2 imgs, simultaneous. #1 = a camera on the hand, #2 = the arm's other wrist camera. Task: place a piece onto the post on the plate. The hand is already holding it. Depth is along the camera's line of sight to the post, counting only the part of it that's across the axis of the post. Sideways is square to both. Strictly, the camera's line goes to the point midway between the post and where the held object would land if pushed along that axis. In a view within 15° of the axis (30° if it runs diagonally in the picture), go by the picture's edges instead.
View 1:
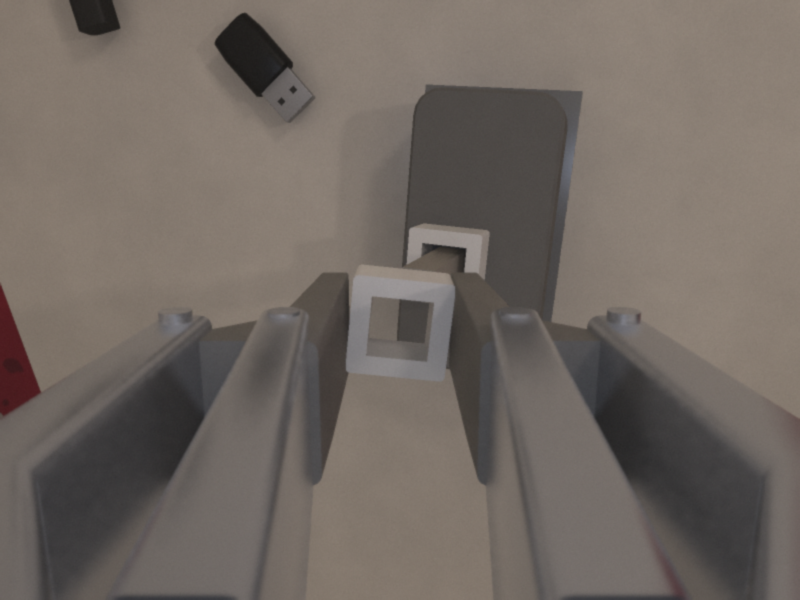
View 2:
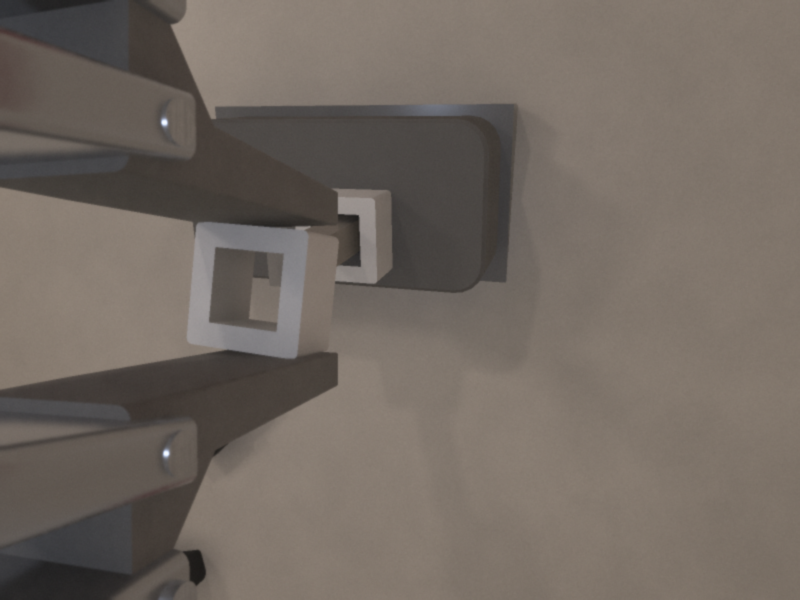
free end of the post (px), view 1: (416, 285)
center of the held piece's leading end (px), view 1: (399, 313)
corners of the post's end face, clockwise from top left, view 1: (402, 267), (434, 271), (431, 303), (399, 299)
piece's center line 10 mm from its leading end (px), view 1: (399, 325)
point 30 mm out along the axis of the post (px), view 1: (374, 314)
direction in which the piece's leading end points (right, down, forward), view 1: [0.00, -0.23, 0.97]
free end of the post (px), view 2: (285, 268)
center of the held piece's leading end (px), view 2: (282, 288)
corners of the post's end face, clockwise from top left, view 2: (266, 248), (302, 250), (304, 288), (269, 285)
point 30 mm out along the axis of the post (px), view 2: (197, 319)
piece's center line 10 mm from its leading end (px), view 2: (254, 288)
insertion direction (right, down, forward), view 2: [0.28, -0.31, 0.91]
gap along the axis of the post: 11 mm
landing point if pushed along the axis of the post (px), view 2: (307, 273)
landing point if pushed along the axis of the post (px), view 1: (412, 303)

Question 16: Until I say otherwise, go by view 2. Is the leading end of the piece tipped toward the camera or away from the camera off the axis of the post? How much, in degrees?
away, 9°

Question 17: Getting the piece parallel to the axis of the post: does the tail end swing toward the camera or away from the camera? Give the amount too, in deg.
away, 9°

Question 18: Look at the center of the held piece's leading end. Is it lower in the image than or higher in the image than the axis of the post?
lower

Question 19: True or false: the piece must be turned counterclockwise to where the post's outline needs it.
True

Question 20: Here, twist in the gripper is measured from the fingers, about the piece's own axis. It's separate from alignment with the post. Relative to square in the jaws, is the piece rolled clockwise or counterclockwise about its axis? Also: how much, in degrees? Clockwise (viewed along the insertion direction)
clockwise, 6°

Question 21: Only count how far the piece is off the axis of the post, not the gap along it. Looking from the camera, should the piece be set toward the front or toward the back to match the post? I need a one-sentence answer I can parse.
It should be set toward the back.

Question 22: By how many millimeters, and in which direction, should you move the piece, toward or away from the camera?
4 mm away from the camera

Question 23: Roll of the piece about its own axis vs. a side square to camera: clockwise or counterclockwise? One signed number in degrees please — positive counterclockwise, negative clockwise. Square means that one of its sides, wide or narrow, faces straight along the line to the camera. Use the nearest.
-6

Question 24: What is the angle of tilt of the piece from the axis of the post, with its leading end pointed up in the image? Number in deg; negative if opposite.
-15

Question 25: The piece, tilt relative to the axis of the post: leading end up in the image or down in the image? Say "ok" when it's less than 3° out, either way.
down

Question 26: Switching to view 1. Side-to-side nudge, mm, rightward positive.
1 mm

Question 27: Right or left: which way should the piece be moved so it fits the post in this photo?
right
